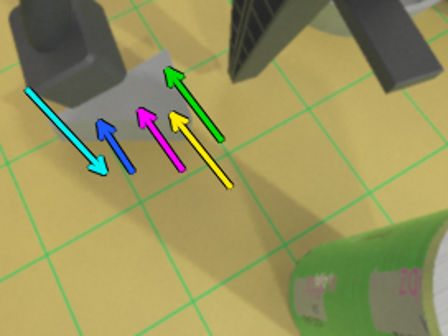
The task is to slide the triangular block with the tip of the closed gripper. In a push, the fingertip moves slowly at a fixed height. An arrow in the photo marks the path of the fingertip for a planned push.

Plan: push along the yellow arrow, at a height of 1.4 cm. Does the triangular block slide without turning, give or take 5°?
No.
